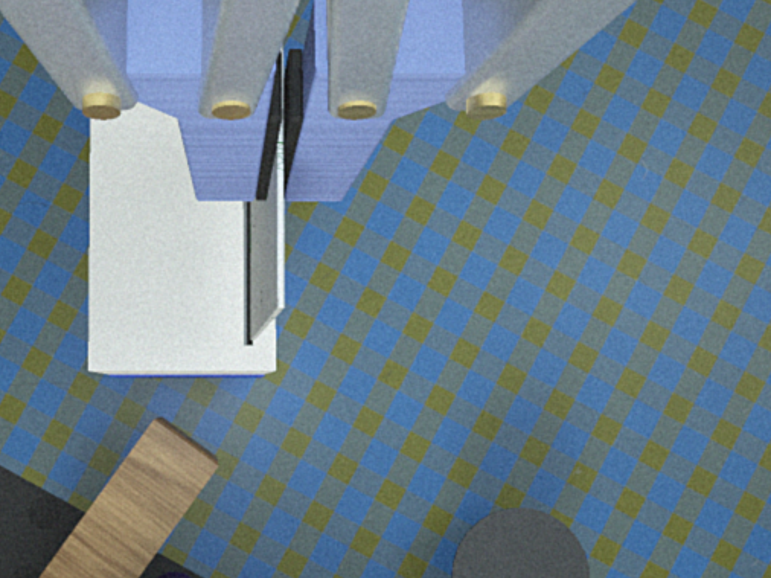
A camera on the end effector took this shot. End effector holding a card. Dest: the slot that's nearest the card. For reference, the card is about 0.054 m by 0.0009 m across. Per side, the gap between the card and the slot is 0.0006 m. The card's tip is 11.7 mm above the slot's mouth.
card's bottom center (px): [252, 221]
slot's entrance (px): [247, 229]
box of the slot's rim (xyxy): [243, 116, 252, 344]
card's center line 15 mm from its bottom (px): [255, 208]
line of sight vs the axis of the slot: 9.8°
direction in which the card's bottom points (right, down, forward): [0.00, 0.07, 1.00]
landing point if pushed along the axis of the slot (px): [250, 229]
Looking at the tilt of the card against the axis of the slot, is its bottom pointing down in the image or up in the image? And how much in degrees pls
0.0°
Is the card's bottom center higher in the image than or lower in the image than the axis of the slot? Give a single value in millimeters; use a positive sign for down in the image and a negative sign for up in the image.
0.0
